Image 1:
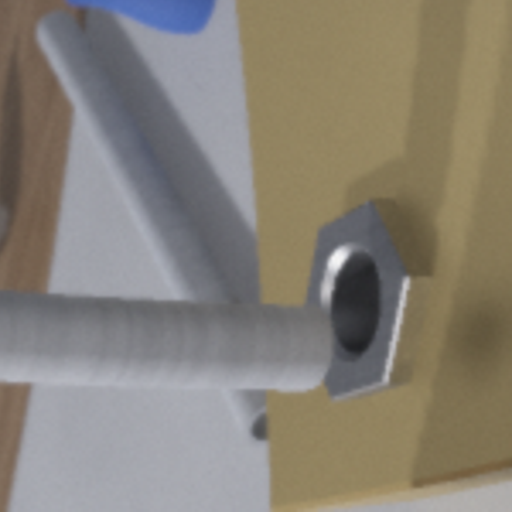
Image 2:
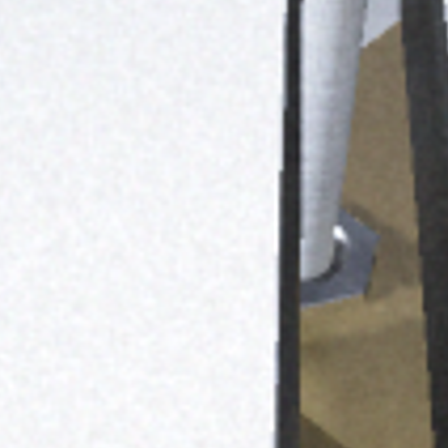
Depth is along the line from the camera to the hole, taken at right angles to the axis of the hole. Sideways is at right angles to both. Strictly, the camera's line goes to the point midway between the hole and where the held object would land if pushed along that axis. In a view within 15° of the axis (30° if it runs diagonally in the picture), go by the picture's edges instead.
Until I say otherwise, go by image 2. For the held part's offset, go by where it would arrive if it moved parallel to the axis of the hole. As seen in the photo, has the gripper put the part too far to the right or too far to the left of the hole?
It has put it too far to the left.
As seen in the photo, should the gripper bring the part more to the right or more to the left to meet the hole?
It should bring it more to the right.
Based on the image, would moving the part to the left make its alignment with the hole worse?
Yes
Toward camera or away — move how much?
7 mm away from the camera.
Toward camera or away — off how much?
7 mm toward the camera.
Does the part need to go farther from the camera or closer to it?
Farther from the camera, by 7 mm.
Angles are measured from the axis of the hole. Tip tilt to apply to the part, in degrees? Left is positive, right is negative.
-4°
